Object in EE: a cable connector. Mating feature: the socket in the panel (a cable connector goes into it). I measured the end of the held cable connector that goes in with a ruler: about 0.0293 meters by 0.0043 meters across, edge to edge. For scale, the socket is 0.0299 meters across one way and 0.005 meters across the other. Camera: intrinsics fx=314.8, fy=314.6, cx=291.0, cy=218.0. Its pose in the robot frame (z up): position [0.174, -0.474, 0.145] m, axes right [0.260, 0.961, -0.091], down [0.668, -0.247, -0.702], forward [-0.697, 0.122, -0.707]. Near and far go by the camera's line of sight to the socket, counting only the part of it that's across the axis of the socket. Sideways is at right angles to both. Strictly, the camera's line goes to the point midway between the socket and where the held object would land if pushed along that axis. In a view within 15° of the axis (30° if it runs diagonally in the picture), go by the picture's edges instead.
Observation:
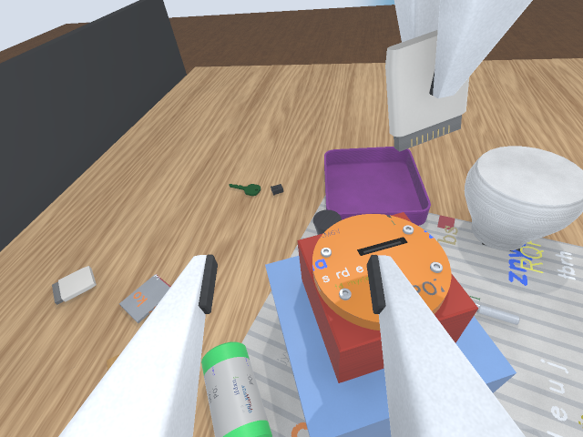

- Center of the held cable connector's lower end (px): (427, 138)
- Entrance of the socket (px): (382, 246)
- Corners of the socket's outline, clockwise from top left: (356, 249), (403, 236), (408, 242), (360, 256)
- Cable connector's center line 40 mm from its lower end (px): (428, 38)
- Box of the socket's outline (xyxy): [356, 236, 408, 256]
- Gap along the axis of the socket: 67.8 mm
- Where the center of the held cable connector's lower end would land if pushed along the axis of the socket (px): (402, 239)
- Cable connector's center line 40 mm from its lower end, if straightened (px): (451, 38)

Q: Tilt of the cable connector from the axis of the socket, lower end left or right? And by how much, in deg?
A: Right, 10.8°

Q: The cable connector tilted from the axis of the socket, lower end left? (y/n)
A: No

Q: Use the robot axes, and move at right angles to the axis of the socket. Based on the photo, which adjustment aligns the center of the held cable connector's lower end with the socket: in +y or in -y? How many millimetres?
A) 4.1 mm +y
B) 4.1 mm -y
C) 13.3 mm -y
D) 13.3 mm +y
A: C

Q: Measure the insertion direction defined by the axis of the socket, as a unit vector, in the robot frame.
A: [0.00, 0.00, -1.00]

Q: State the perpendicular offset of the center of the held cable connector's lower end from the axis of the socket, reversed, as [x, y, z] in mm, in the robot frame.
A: [0.6, -13.3, 0.0]

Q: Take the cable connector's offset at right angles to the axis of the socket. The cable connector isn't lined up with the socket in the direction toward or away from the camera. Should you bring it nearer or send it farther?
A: Nearer

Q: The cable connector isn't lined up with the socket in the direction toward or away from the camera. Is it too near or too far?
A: Too far

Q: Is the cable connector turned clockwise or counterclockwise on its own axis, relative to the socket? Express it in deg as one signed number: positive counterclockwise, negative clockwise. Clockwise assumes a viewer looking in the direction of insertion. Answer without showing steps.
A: 1.0

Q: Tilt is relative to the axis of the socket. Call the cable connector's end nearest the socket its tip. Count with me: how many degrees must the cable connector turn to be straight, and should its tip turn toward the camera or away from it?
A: 2.1 degrees, away from the camera.

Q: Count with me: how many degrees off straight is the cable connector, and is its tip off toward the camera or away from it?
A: 2.1 degrees, toward the camera.
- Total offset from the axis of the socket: 13.3 mm
